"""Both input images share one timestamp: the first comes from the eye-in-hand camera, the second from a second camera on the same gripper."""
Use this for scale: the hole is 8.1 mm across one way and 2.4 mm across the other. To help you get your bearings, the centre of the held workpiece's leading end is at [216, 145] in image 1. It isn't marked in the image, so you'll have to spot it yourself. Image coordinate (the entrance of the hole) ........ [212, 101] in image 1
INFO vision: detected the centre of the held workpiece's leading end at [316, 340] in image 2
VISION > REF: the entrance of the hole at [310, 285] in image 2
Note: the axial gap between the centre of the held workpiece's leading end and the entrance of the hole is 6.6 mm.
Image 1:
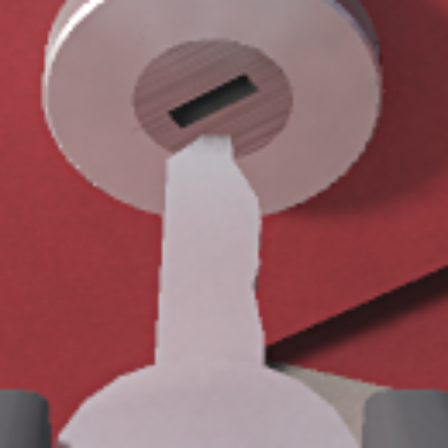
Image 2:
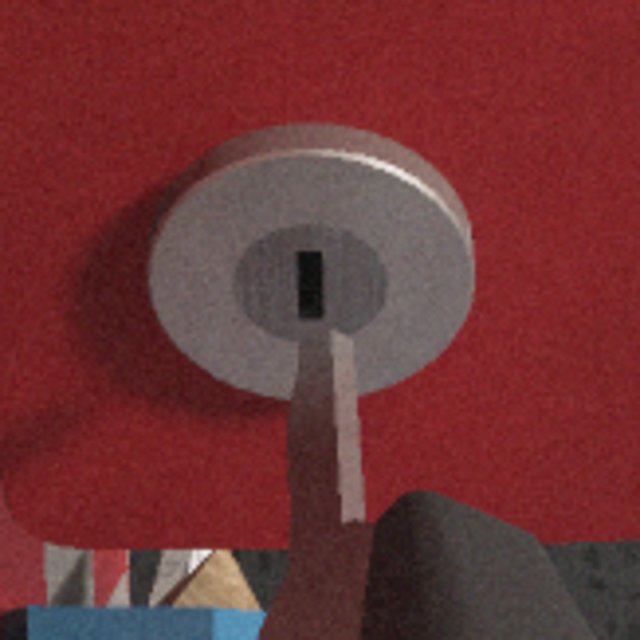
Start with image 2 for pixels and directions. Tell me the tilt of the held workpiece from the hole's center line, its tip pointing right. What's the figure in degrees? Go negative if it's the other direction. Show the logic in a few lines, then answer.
Tip at [316, 340]
30 mm back along its center line: [328, 606]
If it were straight, that would be at [313, 606]
The difference has a component of 14.8 px right
At about 13.43 px/mm, that's 14.8 / 13.43 = 1.1 mm
Its tail end leans asin(1.1 / 30) = 2° that way, so its tip points left
Answer: -2

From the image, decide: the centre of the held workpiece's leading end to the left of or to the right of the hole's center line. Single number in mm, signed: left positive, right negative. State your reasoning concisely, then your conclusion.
Tip at [316, 340], hole at [310, 285]
Gap along the axis ≈ 6.6 mm
Pushed straight in, it lands at [316, 291]
Its miss has a component of 6.2 px right
Scale that way ≈ 11.13 px/mm
Offset = 6.2 / 11.13 = 0.6 mm
Answer: -0.6

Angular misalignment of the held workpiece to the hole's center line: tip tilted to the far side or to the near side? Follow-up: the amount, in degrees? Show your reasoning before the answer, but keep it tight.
If it were straight, the held workpiece would be seen about 42° from end-on
It's seen about 42° from end-on
Its tail end leans 42 - 42 = 0°
Answer: 0°

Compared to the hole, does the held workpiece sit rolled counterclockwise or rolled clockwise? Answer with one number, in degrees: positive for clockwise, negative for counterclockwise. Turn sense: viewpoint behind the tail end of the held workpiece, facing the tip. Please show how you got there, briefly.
Across its tip, its midline runs from [305, 335] to [326, 345]
Matched to the hole, that would run from [303, 341] to [328, 340]
So it's rolled about 33° clockwise
Answer: 33

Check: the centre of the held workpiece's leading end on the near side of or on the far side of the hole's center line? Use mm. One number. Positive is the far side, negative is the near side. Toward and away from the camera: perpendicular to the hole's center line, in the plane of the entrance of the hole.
0.7

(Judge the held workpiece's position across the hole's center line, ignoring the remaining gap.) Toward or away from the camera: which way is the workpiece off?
Away from the camera
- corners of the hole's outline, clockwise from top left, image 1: [166, 111], [244, 72], [259, 90], [181, 129]
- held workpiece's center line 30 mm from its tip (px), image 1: [208, 430]
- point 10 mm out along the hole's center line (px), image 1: [212, 182]
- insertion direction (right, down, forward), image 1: [0.00, -0.54, 0.84]
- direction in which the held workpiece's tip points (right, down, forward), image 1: [0.02, -0.52, 0.86]
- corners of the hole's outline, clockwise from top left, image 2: [295, 250], [322, 250], [324, 319], [298, 319]
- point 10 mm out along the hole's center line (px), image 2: [309, 360]
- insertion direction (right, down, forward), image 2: [-0.01, -0.55, 0.84]
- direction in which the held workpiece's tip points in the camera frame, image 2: [-0.05, -0.55, 0.84]
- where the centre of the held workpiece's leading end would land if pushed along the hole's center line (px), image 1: [216, 93]

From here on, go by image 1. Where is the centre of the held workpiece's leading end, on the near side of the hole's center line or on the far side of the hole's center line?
near side

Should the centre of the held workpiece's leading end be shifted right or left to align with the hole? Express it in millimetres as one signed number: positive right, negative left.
-0.3

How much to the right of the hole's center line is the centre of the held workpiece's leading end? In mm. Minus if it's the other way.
0.3
